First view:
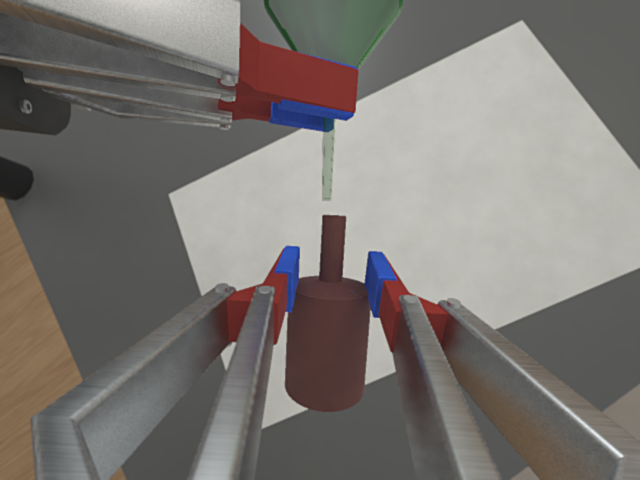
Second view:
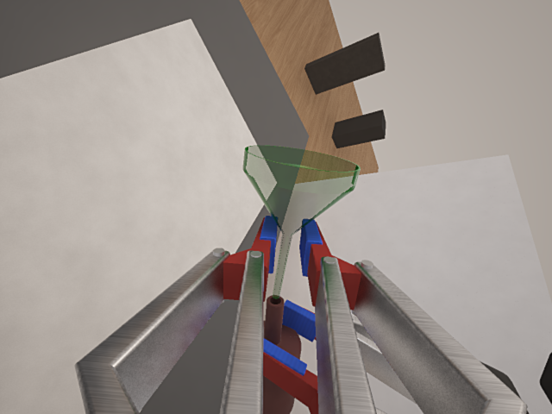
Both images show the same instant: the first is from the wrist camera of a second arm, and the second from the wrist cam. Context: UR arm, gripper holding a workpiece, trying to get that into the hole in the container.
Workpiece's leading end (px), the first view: [326, 200]
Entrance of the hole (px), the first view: [334, 215]
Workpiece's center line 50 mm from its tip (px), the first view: [330, 92]
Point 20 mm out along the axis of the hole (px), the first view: [336, 175]
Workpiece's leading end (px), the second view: [275, 296]
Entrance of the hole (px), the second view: [275, 300]
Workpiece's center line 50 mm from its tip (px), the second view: [288, 229]
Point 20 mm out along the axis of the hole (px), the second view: [277, 275]
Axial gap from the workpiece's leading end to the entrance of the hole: 7 mm
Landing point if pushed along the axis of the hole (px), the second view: [275, 305]
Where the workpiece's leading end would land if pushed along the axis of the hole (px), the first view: [325, 214]
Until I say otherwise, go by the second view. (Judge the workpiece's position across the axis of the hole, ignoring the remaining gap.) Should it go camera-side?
No.
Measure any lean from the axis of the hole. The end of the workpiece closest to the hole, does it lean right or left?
It leans left.
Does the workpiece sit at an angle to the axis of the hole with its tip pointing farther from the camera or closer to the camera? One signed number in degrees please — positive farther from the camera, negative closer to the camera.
3
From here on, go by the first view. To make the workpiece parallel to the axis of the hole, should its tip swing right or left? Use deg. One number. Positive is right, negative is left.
-1
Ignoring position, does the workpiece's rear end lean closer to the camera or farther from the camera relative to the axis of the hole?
Closer
